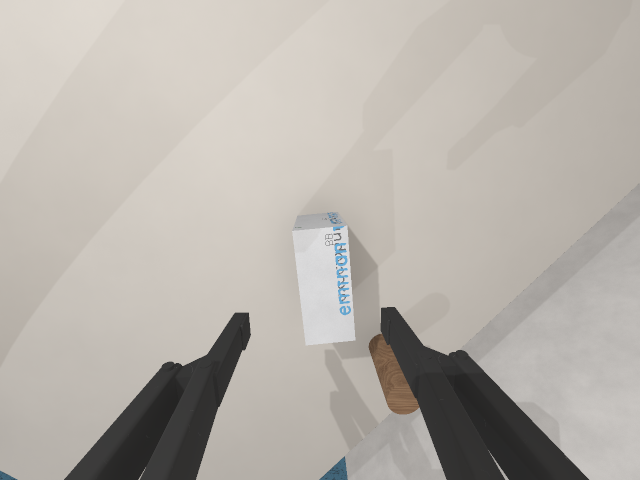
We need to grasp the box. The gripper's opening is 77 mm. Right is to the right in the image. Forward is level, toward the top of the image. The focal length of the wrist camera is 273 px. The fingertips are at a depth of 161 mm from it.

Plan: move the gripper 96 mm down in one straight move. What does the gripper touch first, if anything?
Nothing

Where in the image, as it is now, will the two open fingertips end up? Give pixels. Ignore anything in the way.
(272, 269) and (355, 266)

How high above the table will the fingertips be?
29 mm
